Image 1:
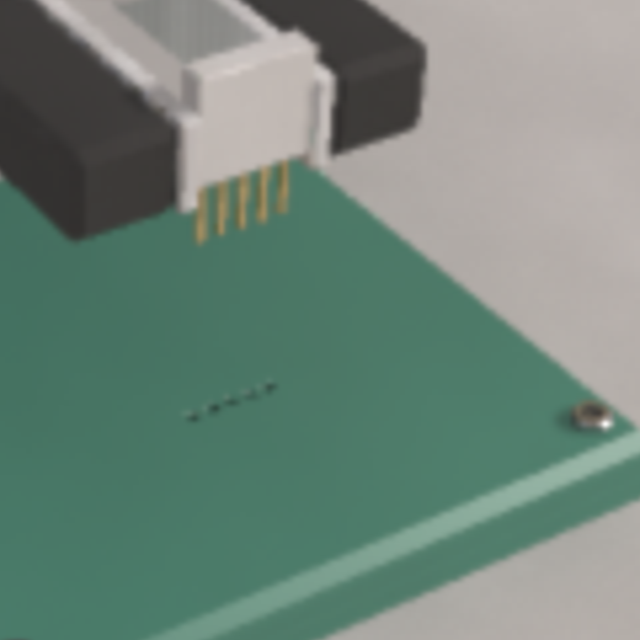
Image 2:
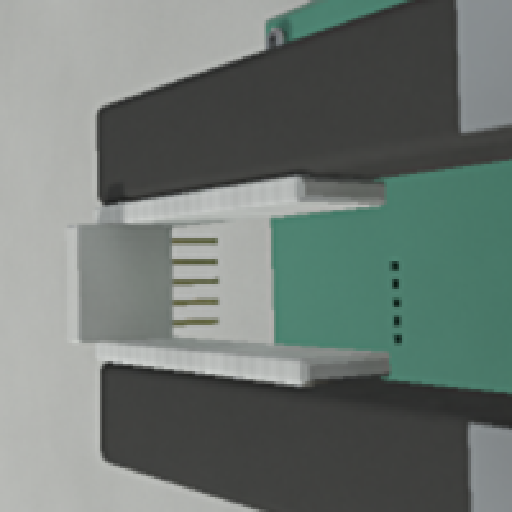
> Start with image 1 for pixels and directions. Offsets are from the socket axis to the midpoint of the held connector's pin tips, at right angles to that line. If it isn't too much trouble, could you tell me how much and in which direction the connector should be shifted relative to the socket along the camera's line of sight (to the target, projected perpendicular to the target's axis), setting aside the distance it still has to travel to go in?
6 mm away from the camera
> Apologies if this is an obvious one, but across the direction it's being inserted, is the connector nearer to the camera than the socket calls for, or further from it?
nearer
